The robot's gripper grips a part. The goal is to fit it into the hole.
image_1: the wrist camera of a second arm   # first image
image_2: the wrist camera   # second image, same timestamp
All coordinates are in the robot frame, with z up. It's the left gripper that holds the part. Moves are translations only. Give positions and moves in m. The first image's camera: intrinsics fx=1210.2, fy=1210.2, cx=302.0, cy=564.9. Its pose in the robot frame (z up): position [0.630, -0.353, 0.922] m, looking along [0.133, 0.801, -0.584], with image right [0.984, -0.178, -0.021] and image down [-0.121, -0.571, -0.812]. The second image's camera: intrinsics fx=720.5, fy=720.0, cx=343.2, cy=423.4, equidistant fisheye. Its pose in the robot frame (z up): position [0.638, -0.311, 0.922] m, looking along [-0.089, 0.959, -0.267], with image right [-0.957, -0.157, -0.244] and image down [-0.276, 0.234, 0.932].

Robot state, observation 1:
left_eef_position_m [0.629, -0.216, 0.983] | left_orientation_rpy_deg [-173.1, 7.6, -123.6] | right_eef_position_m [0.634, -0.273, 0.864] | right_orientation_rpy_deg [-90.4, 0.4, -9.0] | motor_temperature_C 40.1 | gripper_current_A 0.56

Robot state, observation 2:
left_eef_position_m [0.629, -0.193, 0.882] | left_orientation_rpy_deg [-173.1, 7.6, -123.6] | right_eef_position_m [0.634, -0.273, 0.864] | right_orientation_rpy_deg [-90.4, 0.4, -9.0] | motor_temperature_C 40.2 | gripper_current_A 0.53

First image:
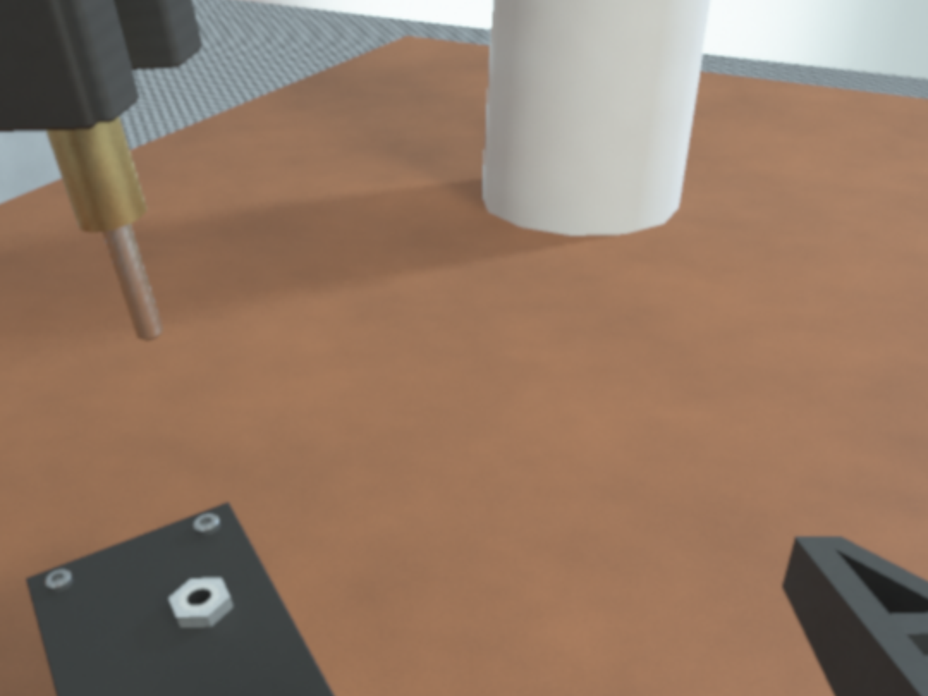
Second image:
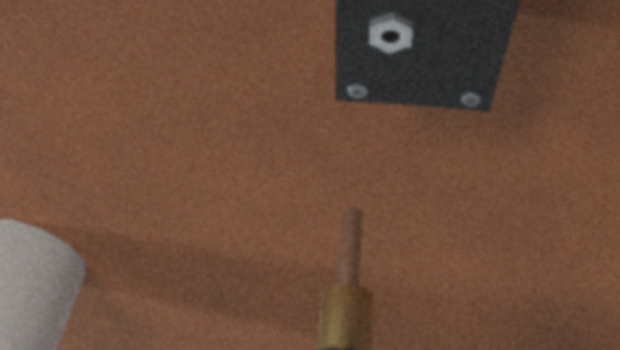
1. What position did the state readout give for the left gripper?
[0.629, -0.193, 0.882]

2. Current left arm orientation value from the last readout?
[-173.1, 7.6, -123.6]

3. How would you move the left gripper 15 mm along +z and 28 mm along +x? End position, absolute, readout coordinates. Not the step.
[0.657, -0.193, 0.897]

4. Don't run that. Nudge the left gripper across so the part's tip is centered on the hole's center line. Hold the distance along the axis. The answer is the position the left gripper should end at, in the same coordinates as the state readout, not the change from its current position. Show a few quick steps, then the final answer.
Now at [0.629, -0.193, 0.882]
Move by [-0.005, -0.007, -0.001]
x: 0.629 - 0.005 = 0.624
y: -0.193 - 0.007 = -0.200
z: 0.882 - 0.001 = 0.881
=> [0.624, -0.200, 0.881]
